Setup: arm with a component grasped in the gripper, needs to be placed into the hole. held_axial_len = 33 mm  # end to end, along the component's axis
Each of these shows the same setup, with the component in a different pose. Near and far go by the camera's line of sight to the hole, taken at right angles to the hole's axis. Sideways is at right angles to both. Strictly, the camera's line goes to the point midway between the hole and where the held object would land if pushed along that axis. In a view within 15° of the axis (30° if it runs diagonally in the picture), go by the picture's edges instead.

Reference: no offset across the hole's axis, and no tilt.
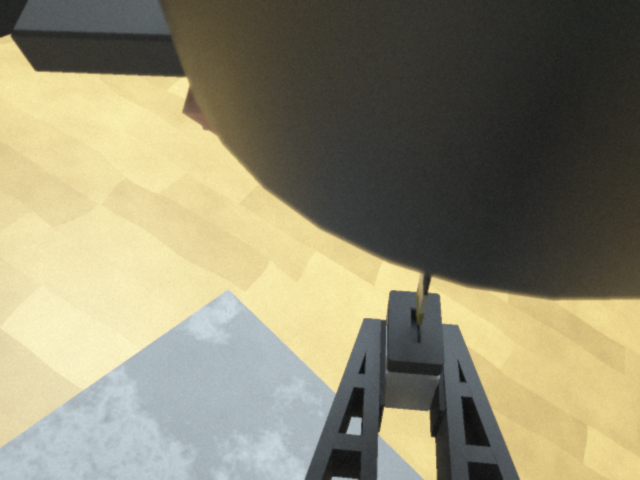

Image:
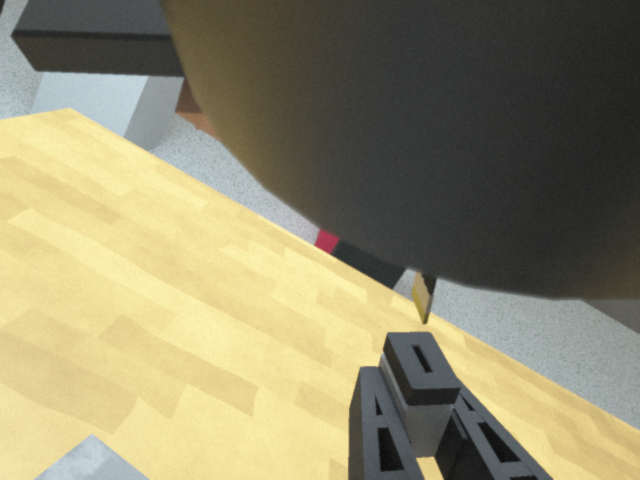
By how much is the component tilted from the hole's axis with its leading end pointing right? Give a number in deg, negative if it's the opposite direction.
2.5
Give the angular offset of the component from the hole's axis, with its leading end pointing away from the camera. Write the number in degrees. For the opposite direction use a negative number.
20.6
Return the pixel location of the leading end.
(419, 309)
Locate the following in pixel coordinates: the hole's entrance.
(422, 358)
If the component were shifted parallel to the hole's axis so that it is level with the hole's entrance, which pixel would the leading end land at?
(404, 358)
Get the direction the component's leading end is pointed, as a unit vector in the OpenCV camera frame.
[0.01, 0.68, 0.74]
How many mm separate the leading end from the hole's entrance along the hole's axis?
13.8 mm

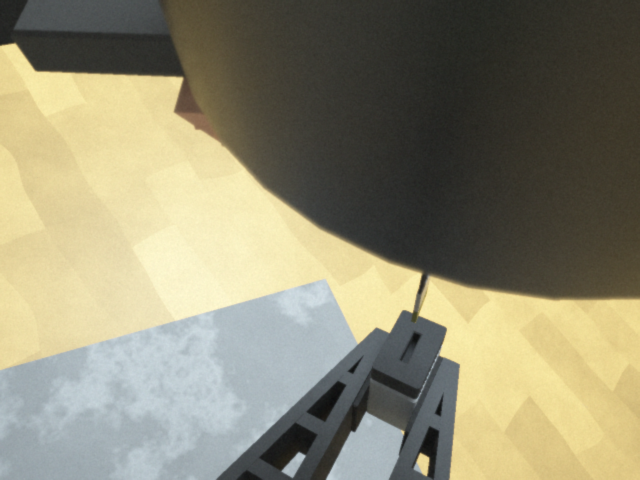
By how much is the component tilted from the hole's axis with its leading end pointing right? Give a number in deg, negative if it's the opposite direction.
0.2
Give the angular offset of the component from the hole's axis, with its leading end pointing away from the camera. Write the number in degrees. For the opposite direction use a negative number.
2.3
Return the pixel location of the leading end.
(418, 307)
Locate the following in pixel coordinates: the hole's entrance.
(410, 346)
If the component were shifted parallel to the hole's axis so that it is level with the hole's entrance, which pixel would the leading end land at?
(410, 346)
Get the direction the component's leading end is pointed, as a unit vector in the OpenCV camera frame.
[0.02, 0.66, 0.75]
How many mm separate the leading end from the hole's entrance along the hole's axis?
15.0 mm

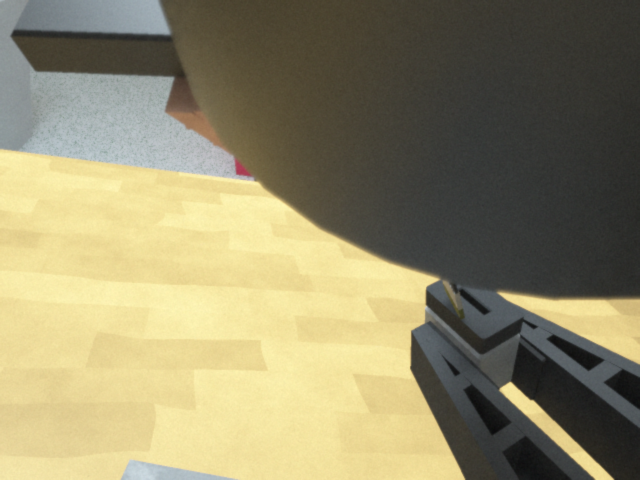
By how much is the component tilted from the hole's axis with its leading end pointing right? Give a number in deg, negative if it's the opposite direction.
9.2
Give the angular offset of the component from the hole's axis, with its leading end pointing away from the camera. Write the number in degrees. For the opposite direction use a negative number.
14.8
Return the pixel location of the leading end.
(454, 304)
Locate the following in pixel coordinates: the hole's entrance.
(473, 300)
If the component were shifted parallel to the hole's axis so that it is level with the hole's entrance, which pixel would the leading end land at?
(454, 308)
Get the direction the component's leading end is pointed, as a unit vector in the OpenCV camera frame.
[0.32, 0.60, 0.73]
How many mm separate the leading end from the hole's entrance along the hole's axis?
1.3 mm
